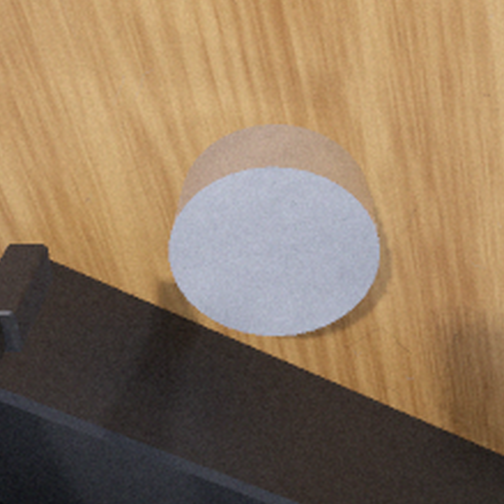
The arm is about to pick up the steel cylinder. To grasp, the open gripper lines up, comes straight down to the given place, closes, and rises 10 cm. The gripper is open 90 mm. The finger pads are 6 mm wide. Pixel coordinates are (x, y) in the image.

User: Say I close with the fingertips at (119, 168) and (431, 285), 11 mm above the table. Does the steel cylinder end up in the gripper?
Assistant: Yes.
